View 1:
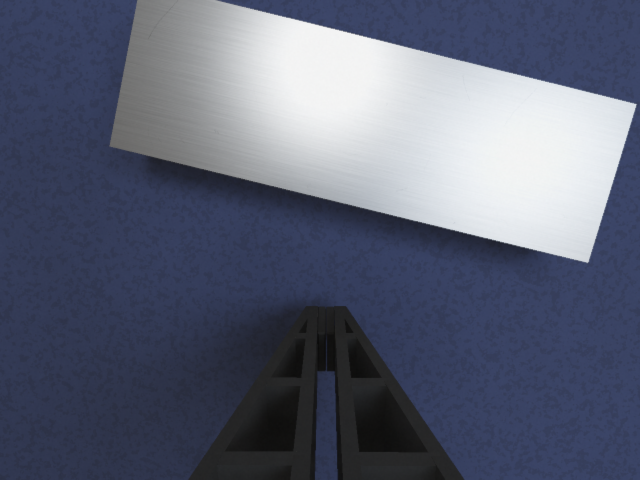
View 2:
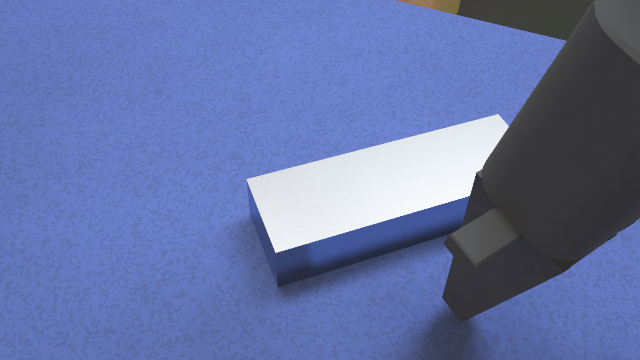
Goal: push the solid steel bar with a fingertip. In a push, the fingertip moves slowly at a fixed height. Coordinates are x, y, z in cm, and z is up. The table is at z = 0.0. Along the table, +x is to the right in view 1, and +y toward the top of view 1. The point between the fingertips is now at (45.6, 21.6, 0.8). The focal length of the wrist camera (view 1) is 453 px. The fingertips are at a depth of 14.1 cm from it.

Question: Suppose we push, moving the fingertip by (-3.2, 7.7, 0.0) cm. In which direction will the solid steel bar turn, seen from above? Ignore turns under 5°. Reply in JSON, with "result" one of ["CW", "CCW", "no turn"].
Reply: {"result": "CW"}

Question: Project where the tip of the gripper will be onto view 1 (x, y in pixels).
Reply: (218, 68)

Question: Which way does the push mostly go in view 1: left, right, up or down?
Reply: up
